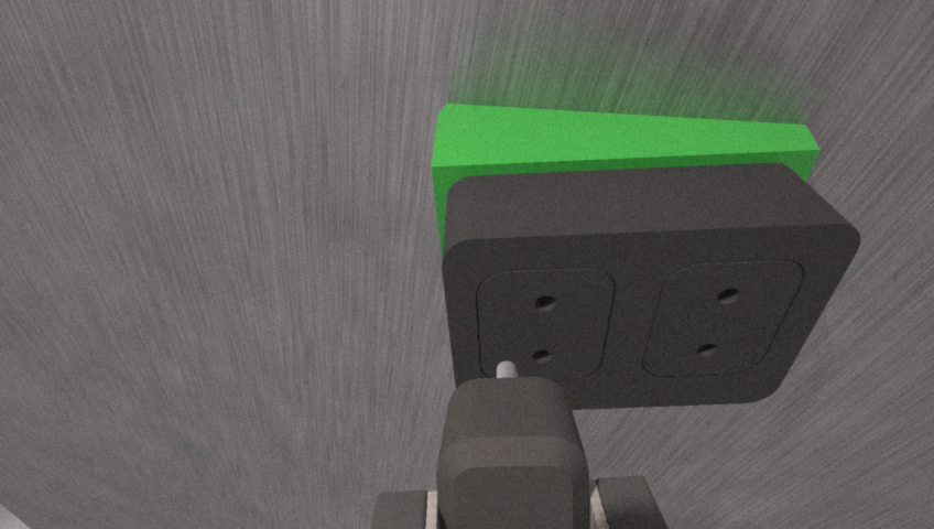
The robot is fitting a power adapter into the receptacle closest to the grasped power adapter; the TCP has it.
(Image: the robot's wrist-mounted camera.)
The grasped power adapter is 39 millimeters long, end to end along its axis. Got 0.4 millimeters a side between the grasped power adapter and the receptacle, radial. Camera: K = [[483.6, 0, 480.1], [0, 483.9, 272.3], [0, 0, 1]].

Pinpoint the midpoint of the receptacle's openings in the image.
(543, 331)
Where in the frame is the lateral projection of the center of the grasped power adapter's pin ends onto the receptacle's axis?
(554, 401)
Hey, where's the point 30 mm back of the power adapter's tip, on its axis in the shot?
(512, 506)
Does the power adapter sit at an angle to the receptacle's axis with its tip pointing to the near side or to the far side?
far side
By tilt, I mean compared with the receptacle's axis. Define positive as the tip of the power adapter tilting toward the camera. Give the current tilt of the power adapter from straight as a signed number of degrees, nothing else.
-26
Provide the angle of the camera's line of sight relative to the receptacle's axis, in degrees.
47°
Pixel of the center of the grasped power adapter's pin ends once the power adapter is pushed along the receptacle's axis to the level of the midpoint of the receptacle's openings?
(503, 338)
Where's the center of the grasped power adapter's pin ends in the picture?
(508, 409)
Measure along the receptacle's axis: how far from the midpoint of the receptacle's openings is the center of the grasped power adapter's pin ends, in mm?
20.7 mm
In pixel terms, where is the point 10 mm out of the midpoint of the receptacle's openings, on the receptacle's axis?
(548, 363)
